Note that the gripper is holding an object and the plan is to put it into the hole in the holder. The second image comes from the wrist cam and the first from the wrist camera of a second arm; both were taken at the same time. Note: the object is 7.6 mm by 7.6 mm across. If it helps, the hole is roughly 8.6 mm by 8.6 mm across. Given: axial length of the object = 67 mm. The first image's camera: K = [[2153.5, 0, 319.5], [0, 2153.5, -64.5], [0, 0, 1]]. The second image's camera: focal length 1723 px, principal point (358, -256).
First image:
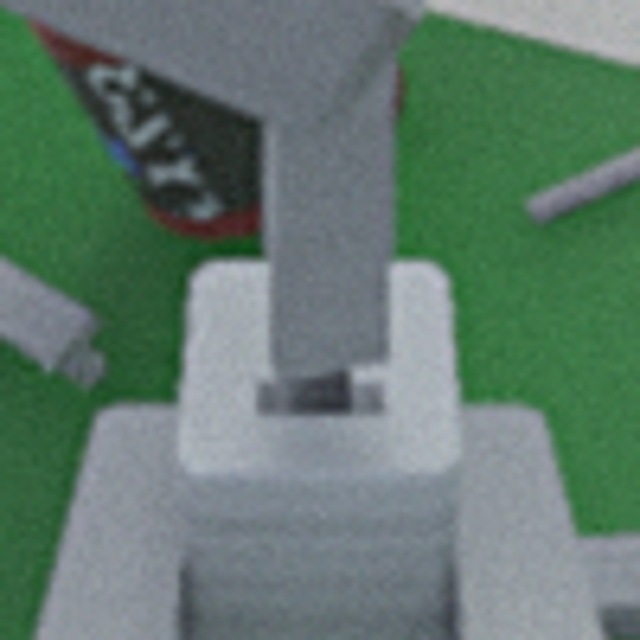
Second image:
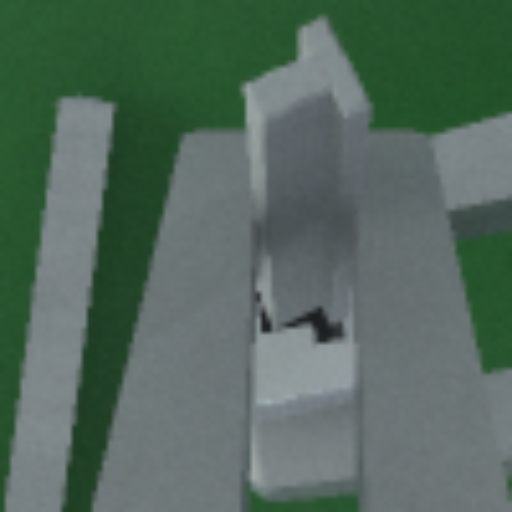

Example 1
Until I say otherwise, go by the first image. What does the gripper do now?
Twist the object 16° clockwise, as seen from its tail end. Then slide it straight in.
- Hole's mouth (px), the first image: (320, 369)
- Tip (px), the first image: (318, 339)
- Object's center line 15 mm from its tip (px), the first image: (317, 157)
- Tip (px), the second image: (300, 300)
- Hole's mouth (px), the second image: (298, 305)
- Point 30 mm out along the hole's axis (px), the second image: (299, 228)
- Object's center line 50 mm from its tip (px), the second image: (300, 154)
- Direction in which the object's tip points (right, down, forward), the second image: [-0.03, 0.51, 0.86]
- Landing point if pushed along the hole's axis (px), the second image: (300, 306)
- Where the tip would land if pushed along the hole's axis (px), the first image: (318, 371)
